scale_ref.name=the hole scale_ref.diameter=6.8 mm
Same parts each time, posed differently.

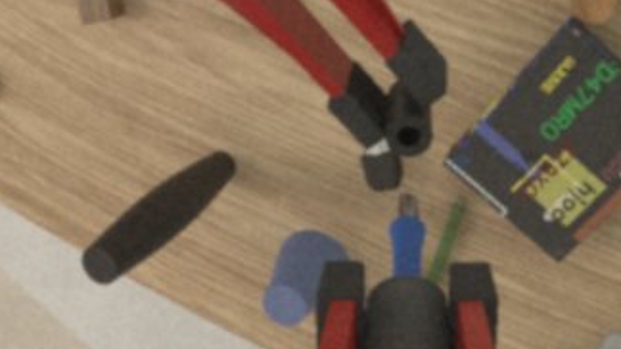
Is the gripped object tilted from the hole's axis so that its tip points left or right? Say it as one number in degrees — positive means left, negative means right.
0
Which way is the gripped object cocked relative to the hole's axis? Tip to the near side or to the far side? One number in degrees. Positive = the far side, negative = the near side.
0
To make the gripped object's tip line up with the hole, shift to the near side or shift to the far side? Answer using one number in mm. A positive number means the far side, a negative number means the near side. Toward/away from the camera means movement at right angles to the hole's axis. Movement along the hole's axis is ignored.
-1.5
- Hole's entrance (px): [409, 137]
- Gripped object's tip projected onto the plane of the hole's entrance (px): [407, 141]

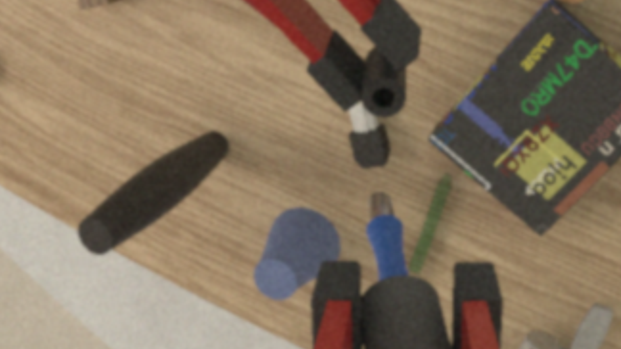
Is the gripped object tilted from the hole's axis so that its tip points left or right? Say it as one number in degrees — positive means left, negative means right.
8
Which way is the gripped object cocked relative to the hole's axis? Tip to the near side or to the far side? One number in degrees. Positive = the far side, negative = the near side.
-1
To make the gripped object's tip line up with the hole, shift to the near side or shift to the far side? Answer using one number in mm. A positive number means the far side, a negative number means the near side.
-3.7
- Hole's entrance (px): [383, 98]
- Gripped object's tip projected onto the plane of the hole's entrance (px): [384, 109]
